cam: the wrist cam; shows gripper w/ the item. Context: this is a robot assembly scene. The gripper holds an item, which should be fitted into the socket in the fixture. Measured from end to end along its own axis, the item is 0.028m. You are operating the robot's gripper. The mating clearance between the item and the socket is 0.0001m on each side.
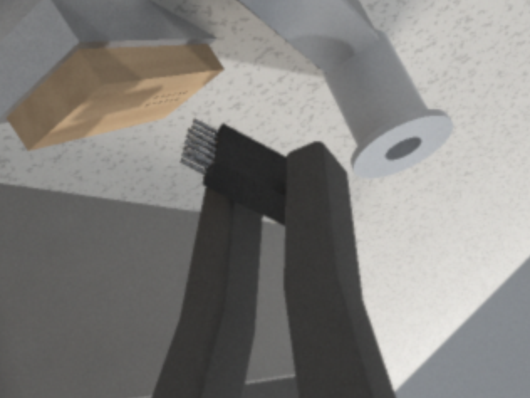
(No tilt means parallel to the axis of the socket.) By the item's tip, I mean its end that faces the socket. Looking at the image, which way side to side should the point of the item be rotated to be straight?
Right

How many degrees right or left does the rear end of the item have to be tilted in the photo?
29° left.

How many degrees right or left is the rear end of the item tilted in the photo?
29° right.

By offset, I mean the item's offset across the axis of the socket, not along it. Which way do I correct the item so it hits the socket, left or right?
right

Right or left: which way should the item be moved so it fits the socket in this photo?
right

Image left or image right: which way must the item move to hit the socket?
Image right

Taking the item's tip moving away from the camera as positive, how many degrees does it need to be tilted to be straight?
17°

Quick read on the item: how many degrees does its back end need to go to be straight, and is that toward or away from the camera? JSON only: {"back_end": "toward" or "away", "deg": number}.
{"back_end": "toward", "deg": 17}

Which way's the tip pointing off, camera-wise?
Toward the camera.

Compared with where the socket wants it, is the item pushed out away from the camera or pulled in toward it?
Pulled in
